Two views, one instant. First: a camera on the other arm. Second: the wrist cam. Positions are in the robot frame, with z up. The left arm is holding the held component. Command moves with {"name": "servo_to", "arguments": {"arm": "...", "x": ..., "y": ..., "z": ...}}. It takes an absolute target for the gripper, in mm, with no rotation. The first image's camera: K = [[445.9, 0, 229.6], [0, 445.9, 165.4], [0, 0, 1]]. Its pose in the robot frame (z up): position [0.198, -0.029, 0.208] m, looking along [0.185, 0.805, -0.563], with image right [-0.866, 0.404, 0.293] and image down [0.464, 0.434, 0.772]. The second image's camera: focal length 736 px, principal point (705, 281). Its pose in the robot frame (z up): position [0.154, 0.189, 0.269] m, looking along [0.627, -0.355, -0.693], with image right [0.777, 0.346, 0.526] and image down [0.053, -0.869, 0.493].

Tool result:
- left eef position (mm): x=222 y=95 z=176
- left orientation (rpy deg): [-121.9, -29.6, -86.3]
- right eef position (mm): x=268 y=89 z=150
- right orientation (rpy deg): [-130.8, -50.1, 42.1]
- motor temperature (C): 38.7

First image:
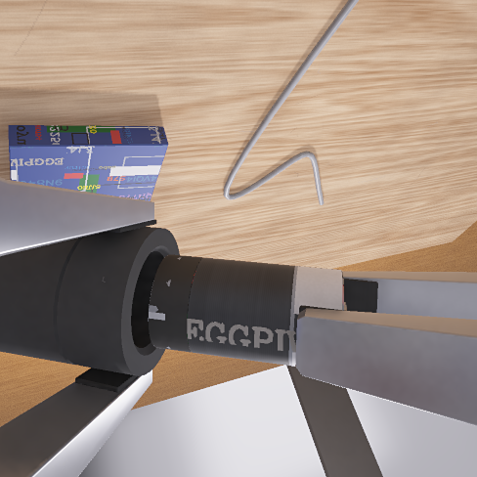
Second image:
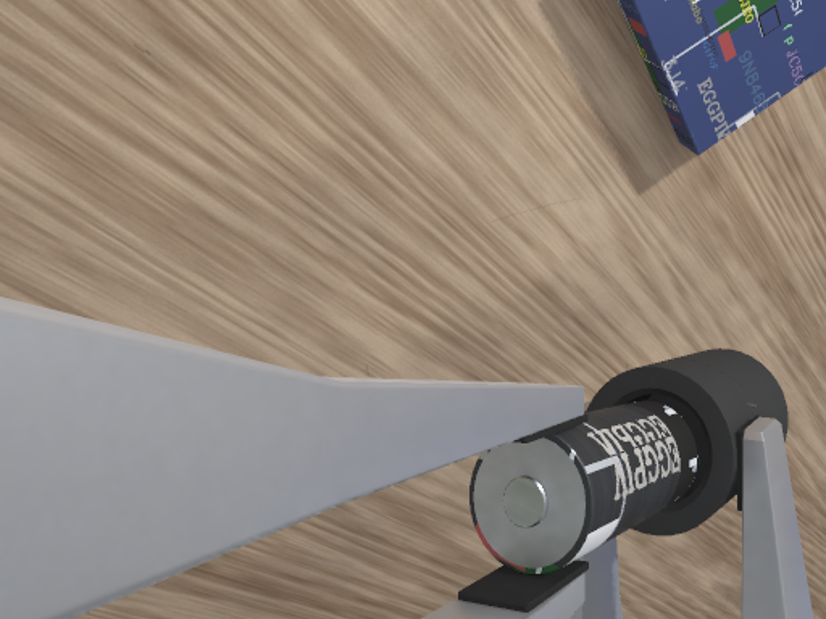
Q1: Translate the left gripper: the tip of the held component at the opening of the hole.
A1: {"name": "servo_to", "arguments": {"arm": "left", "x": 224, "y": 95, "z": 175}}
